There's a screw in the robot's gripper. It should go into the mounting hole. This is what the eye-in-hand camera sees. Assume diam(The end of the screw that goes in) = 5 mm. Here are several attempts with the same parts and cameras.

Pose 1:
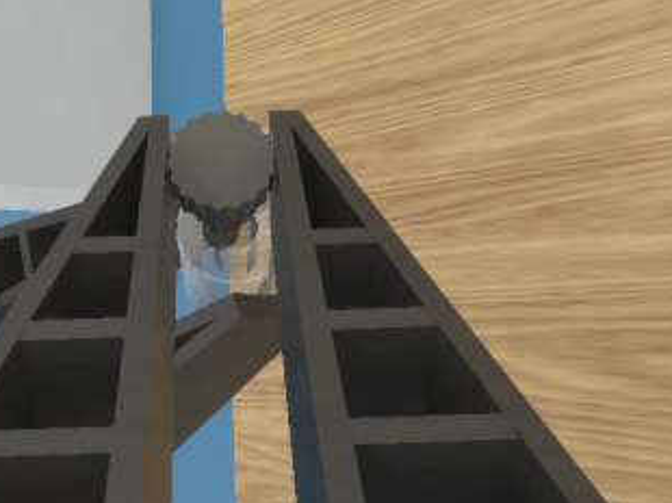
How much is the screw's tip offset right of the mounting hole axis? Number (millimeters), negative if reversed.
-1.9

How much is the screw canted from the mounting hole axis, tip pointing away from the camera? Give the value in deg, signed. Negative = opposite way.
-1

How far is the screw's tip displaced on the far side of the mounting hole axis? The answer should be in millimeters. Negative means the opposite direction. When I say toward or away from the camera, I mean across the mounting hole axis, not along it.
-1.9

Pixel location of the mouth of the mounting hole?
(234, 226)

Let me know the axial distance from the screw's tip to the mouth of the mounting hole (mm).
3.1

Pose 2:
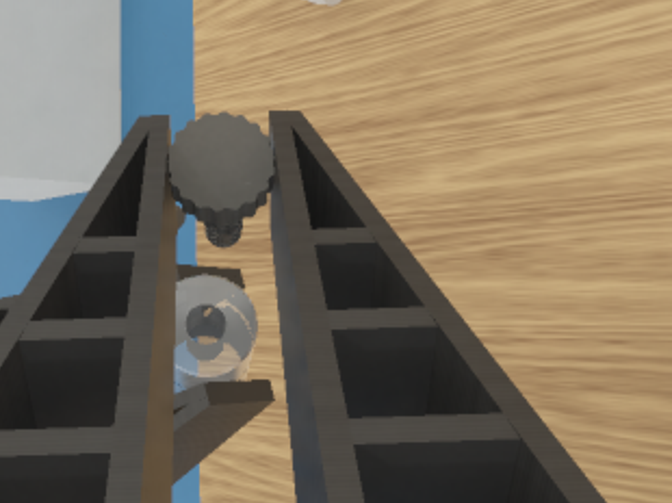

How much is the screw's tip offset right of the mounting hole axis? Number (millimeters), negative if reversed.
1.8

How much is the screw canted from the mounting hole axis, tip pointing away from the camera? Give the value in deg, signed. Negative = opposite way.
-1

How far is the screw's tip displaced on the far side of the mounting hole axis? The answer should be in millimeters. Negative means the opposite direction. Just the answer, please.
6.4

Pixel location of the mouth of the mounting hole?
(205, 324)

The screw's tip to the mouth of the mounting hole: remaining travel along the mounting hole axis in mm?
Hard to tell when looking along the axis: roughly 20 to 35 mm. A side view would help.
